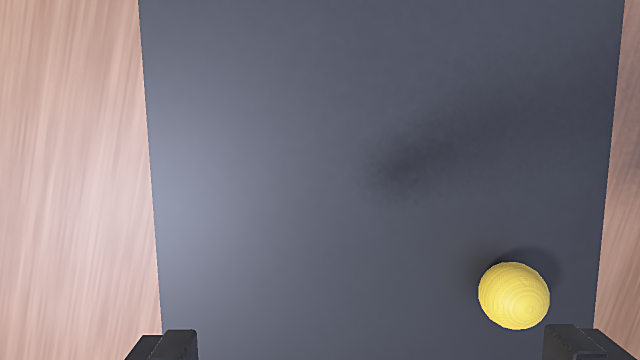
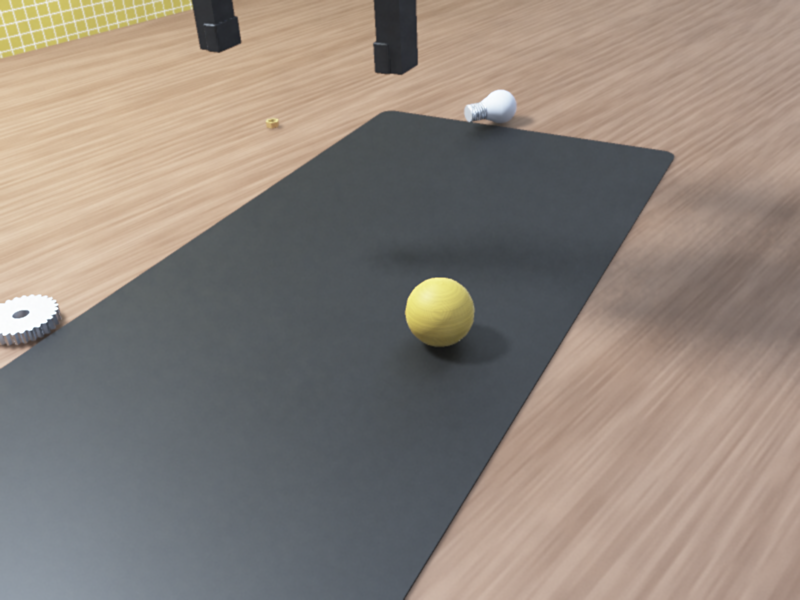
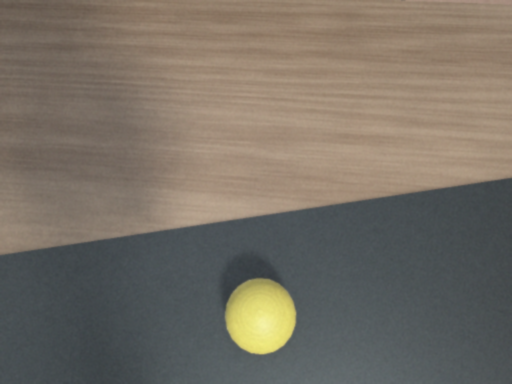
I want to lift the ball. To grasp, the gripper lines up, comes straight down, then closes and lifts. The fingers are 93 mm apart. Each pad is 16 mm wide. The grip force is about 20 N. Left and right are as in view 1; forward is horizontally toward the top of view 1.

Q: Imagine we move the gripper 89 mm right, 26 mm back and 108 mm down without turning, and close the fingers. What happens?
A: It's held firmly, and lifts cleanly.

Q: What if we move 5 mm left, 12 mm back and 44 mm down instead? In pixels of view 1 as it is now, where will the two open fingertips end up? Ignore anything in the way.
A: [215, 324] and [464, 321]

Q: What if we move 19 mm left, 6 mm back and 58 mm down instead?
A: [189, 294] and [420, 291]

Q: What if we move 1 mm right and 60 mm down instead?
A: [239, 278] and [469, 275]

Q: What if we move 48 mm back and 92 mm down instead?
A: [250, 345] and [438, 342]

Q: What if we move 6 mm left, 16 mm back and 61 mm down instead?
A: [224, 313] and [449, 310]
